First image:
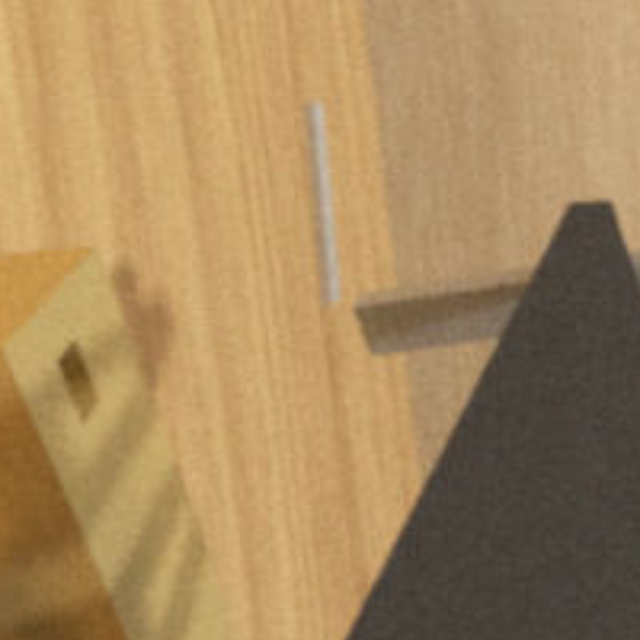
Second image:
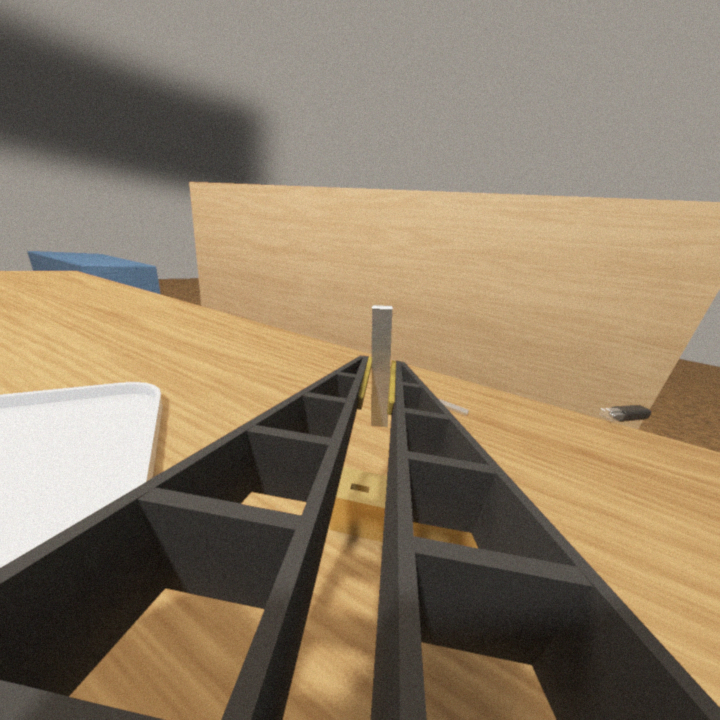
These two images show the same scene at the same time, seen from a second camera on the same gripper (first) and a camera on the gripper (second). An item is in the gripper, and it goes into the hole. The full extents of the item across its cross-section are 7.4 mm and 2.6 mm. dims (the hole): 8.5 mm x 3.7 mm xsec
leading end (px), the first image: [362, 325]
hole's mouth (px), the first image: [78, 381]
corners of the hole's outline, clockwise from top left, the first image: [74, 338], [99, 400], [82, 424], [56, 360]
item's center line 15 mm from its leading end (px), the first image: [484, 307]
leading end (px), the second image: [379, 425]
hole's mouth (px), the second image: [359, 487]
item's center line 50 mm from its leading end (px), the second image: [382, 316]
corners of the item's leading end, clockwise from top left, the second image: [372, 423], [387, 424], [386, 427], [371, 426]
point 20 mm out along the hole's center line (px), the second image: [365, 452]
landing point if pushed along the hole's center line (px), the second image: [371, 472]
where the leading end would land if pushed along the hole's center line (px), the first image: [134, 347]
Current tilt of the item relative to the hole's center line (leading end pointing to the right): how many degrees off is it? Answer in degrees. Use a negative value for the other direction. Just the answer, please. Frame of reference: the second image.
6.6
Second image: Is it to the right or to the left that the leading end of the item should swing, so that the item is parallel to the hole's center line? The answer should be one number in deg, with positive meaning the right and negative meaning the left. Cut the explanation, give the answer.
-6.6
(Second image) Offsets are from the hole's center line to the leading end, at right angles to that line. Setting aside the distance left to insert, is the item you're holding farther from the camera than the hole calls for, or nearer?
Farther
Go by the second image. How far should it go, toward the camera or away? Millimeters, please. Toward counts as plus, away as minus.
+10 mm
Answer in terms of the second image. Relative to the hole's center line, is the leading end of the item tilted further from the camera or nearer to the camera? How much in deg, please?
further, 4.5 deg
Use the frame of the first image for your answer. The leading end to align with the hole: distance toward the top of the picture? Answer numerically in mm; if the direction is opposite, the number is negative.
-3
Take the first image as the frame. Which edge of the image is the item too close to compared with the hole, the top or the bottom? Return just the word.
top
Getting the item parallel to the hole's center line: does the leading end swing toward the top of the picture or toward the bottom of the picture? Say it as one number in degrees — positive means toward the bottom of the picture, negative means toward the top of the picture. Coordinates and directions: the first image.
-2.4
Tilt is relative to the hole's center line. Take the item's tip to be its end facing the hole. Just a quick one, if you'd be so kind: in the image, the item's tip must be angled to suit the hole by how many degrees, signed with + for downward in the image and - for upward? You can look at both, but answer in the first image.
-2.4°
